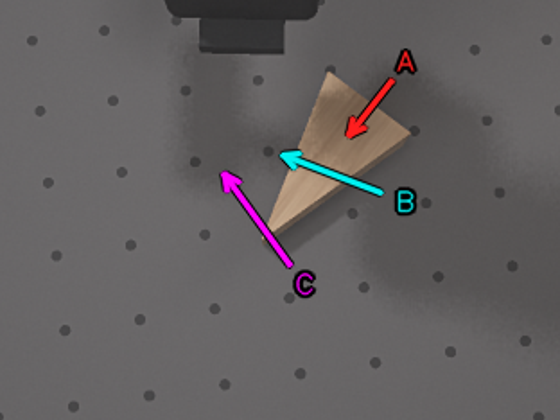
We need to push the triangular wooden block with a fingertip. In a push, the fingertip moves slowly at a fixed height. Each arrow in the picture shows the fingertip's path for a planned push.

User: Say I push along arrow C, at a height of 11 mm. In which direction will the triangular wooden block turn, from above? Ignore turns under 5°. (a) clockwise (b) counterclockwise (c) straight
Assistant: a
